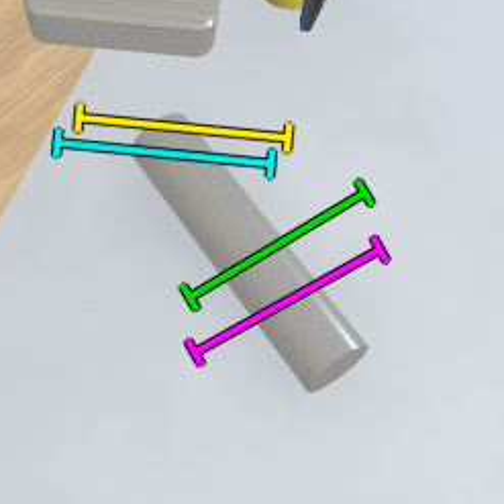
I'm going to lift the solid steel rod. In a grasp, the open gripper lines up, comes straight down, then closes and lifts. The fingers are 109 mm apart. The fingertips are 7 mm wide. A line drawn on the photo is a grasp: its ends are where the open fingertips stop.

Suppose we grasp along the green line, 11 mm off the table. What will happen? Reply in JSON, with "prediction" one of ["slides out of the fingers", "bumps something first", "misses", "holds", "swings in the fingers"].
{"prediction": "holds"}
